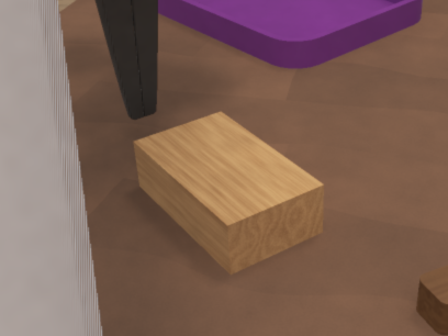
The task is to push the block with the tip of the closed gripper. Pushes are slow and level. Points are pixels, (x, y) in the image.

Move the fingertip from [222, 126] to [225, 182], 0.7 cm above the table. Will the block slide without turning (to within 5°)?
Yes.
